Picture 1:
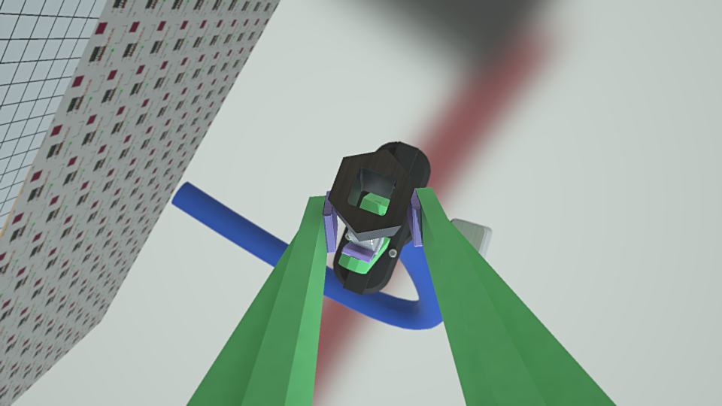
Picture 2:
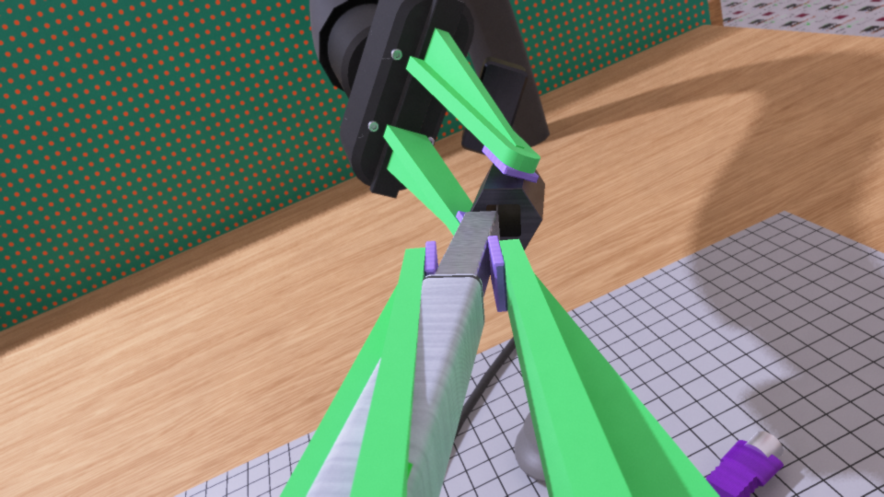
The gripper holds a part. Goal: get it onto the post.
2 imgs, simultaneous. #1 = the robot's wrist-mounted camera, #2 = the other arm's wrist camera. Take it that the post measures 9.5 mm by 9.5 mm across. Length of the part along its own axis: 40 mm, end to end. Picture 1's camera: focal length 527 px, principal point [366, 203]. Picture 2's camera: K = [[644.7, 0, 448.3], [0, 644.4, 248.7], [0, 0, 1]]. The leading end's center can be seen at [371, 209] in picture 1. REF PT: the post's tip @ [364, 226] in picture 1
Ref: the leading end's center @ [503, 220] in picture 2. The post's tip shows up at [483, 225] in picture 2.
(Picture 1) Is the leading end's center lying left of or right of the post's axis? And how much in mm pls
Right, 2.1 mm

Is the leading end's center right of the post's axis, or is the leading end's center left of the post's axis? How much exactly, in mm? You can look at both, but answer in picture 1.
Right, 2.1 mm

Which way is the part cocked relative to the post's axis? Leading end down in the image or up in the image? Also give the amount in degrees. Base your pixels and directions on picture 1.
Up, 1°

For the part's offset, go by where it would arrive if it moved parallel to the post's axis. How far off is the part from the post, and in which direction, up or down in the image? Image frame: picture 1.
5.2 mm up

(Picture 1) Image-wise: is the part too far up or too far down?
Too far up

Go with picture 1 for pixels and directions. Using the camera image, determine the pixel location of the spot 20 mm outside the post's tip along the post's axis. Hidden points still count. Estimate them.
[363, 219]

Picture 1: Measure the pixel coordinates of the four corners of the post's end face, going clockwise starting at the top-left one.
[358, 210], [380, 219], [371, 241], [349, 232]

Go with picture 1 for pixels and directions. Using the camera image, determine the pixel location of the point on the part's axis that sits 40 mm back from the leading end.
[372, 191]

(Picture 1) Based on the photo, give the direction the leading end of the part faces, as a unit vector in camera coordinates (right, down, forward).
[0.00, 0.12, 0.99]

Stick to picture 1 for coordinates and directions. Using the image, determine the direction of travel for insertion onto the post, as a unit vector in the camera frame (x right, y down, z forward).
[0.02, 0.14, 0.99]

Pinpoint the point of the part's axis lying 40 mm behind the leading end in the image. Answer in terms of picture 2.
[512, 185]

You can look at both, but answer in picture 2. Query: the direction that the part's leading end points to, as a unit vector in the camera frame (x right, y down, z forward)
[-0.16, 0.35, -0.92]

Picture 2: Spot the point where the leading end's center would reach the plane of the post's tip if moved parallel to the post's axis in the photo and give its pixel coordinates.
[502, 224]

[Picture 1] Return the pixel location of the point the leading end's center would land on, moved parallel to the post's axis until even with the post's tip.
[371, 210]
